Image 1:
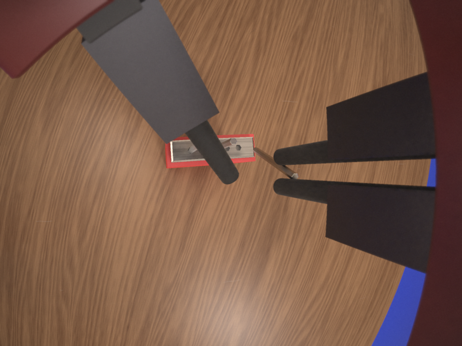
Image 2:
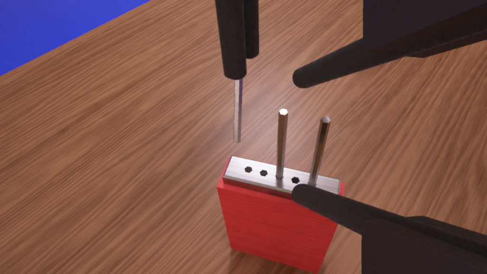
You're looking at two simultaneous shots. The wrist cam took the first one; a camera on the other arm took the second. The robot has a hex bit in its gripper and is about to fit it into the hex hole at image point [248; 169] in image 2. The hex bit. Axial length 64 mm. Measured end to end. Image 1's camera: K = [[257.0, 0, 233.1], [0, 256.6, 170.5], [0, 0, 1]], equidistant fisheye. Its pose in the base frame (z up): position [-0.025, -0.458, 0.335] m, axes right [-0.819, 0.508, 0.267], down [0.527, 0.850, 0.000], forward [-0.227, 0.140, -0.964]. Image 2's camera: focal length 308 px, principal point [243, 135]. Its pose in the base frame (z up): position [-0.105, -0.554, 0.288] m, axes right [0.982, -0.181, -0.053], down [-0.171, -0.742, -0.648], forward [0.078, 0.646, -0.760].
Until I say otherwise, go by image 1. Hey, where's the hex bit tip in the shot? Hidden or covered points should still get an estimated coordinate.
[255, 149]
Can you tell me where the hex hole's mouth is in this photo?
[238, 147]
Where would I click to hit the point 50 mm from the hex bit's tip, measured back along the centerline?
[284, 169]
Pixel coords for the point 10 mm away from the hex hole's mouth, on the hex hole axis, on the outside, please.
[241, 146]
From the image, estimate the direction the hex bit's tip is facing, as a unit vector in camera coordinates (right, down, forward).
[-0.28, -0.32, 0.90]
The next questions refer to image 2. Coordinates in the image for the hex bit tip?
[236, 141]
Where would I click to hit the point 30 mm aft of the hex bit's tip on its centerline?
[238, 96]
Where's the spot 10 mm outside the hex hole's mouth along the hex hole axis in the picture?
[247, 160]
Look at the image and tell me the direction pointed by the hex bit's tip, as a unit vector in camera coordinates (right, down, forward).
[-0.04, 0.85, 0.52]
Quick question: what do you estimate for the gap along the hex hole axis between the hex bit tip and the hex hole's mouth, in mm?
22.1 mm
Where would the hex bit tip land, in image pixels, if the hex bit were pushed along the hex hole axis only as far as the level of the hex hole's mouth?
[239, 162]
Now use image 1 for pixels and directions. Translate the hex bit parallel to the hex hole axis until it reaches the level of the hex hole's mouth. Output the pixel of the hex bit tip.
[246, 151]
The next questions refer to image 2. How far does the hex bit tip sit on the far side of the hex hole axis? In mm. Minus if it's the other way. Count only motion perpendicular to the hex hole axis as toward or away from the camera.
6.5
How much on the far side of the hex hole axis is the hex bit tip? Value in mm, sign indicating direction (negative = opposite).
6.5
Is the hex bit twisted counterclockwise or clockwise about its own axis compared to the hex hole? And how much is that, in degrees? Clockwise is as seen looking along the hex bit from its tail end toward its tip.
Hard to tell from this view: somewhere between 23 degrees clockwise and 15 degrees counterclockwise. A closer look or another angle would help.
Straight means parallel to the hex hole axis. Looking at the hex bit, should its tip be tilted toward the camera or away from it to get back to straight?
away
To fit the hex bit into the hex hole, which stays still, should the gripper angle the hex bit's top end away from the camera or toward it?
Angle the top end 18 degrees toward the camera.
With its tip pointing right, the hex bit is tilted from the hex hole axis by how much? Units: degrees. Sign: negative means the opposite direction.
-6
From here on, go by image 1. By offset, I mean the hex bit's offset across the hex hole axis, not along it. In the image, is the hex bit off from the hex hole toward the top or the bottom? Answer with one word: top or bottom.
bottom
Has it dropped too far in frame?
Yes
